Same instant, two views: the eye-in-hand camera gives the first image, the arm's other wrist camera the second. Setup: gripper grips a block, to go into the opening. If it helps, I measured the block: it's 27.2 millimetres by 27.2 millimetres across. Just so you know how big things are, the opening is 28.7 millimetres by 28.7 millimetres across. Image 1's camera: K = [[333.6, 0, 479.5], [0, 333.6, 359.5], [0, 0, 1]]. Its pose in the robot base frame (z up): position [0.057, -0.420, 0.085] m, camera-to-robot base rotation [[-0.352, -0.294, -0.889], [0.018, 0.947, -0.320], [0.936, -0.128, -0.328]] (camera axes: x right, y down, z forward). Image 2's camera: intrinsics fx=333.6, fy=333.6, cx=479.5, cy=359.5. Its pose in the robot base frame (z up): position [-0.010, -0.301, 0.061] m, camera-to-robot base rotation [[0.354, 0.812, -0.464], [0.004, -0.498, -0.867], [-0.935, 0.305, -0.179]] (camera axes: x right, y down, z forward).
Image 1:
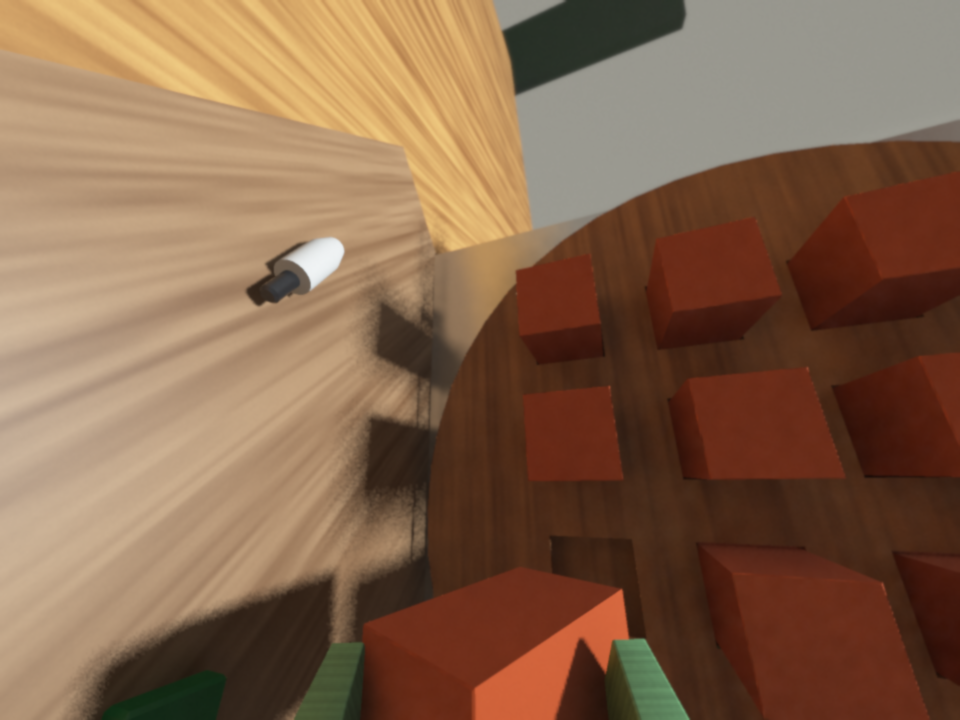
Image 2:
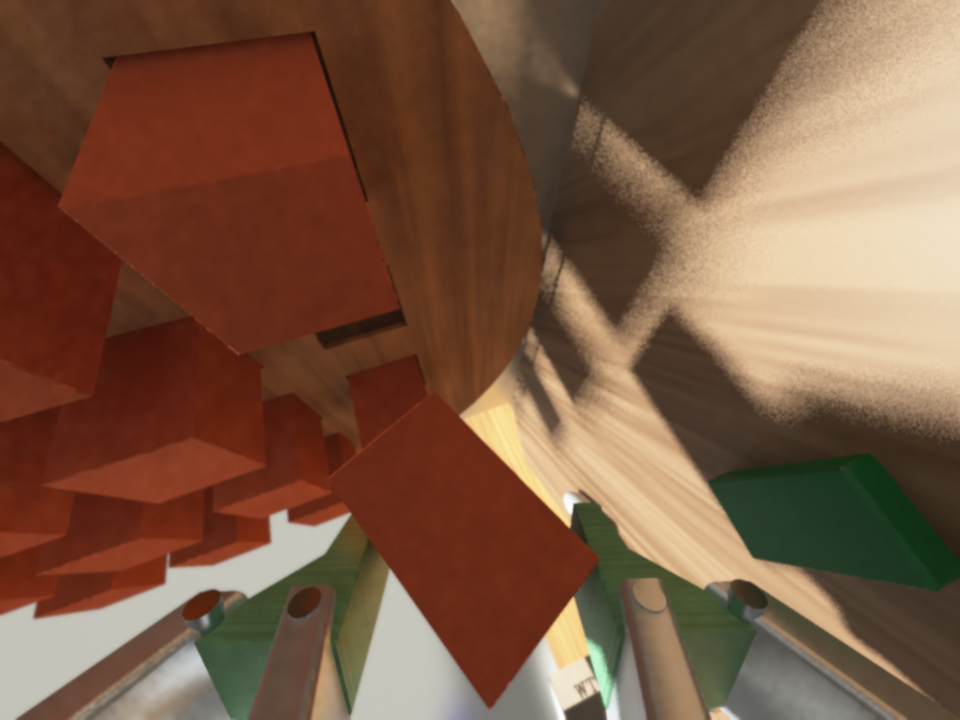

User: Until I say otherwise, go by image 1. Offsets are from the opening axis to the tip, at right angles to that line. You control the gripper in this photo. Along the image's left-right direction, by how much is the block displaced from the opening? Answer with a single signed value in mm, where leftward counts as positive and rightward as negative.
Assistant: +2 mm

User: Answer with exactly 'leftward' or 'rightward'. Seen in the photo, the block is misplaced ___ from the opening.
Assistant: leftward

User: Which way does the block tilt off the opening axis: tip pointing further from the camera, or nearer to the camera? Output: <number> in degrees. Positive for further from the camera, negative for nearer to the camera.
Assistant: -8.5

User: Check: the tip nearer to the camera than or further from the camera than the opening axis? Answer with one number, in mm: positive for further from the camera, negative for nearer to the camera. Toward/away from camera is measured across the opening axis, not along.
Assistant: 1

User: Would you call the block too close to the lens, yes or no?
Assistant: No

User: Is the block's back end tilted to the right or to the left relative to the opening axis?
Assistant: left

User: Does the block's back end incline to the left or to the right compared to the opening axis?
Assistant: left

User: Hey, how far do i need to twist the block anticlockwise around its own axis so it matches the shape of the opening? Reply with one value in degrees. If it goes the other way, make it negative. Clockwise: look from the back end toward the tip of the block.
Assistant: 0.0
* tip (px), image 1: [572, 645]
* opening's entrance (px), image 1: [594, 583]
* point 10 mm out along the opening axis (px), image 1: [592, 592]
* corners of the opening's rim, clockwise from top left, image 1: [549, 535], [632, 539], [646, 639], [556, 627]
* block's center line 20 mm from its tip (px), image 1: [518, 686]
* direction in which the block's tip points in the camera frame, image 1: [0.69, 0.21, 0.69]
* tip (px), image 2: [397, 449]
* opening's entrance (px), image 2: [353, 311]
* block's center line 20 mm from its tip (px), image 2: [452, 514]
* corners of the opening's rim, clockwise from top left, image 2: [280, 292], [388, 264], [407, 325], [324, 349]
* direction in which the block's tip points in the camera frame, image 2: [-0.70, -0.62, 0.37]
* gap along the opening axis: 46 mm
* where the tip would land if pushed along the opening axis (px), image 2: [361, 308]
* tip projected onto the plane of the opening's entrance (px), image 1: [586, 583]

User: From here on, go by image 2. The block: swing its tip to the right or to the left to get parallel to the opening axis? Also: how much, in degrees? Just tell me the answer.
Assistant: 22.9 deg right

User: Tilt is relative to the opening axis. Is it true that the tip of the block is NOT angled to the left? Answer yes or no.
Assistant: no
